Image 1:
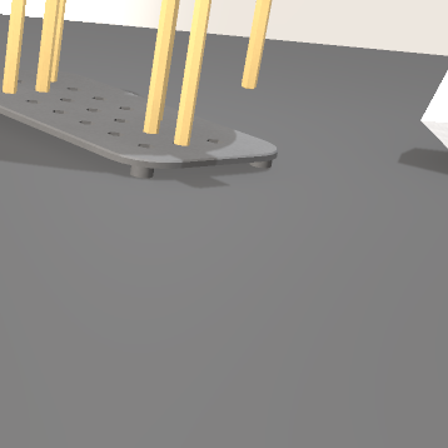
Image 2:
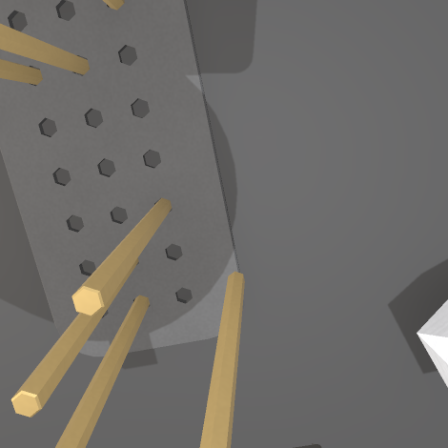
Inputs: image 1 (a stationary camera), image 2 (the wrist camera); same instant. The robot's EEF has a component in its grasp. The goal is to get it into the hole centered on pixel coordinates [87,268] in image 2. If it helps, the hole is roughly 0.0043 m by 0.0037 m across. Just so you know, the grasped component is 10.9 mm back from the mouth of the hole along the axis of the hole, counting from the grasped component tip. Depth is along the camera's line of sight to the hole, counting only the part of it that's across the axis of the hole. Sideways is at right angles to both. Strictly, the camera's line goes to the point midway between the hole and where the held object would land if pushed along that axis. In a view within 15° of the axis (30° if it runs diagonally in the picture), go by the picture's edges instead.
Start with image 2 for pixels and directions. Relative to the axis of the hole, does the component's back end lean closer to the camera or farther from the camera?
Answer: Farther
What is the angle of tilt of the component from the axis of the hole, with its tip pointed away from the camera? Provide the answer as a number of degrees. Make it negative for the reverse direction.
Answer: -8
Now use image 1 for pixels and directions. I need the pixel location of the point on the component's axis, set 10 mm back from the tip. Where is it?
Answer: (256, 46)
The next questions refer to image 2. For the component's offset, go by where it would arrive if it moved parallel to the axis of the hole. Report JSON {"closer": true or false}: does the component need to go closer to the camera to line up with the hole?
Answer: {"closer": false}
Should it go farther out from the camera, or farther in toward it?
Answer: Farther out from the camera, 17.0 mm.
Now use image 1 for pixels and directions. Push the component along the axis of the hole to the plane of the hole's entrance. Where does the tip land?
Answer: (241, 132)
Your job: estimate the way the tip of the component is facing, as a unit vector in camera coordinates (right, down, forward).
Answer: [-0.07, 0.86, 0.50]
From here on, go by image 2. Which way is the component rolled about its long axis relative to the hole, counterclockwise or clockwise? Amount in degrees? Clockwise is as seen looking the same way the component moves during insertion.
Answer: 0°
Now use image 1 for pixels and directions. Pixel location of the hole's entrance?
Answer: (116, 134)
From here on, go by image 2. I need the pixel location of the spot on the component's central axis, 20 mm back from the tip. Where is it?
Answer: (229, 337)
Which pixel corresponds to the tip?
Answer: (236, 278)
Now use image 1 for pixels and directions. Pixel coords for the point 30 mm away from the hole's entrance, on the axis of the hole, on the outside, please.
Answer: (134, 1)
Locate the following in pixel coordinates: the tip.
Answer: (248, 87)
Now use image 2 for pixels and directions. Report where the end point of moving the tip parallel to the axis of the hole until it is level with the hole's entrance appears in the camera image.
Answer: (236, 261)
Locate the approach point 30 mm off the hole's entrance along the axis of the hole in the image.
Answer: (27, 330)
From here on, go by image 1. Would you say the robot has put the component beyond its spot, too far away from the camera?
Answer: Yes
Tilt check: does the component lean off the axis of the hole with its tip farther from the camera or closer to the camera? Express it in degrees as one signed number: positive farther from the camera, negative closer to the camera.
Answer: 8
